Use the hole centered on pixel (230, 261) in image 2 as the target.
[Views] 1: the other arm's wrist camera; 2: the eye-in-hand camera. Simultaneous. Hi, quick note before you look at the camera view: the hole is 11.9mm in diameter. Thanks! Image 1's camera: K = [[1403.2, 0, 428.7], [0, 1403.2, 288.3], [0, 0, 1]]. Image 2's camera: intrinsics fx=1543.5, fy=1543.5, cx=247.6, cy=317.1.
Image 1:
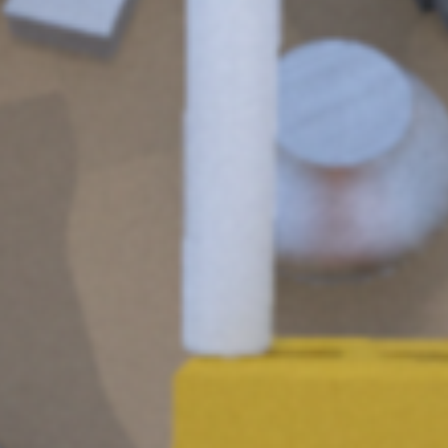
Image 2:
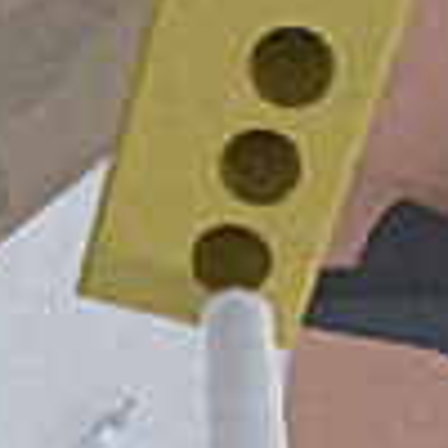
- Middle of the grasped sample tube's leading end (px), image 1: (226, 348)
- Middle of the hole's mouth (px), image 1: (299, 351)
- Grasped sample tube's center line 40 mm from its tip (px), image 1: (233, 9)
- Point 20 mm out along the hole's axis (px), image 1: (302, 187)
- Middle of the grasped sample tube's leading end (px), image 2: (235, 317)
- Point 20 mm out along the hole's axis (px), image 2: (225, 328)
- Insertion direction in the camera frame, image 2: [0.02, -0.48, 0.88]
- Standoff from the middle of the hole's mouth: 0.5 mm
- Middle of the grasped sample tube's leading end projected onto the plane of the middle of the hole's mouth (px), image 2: (235, 315)
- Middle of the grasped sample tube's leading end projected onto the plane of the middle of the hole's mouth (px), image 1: (226, 352)
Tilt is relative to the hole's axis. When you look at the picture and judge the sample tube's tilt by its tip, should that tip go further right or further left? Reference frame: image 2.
The tip should go further right.
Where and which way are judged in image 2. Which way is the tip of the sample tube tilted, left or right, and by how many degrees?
Left, 4 degrees
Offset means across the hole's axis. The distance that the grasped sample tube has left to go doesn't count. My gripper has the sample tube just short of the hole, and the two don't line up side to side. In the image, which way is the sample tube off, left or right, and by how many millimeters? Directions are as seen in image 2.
Right, 1.4 mm
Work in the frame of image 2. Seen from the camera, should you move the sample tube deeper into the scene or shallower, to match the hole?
Shallower
